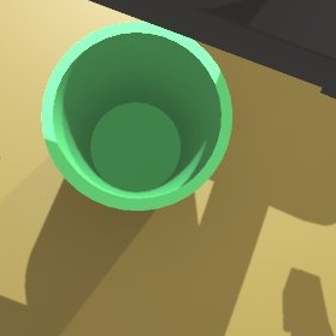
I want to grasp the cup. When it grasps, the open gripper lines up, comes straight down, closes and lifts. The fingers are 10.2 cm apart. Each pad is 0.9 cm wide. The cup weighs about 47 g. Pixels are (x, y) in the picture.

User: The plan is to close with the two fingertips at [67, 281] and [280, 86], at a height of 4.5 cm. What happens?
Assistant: A finger catches its edge, and pushes it aside.
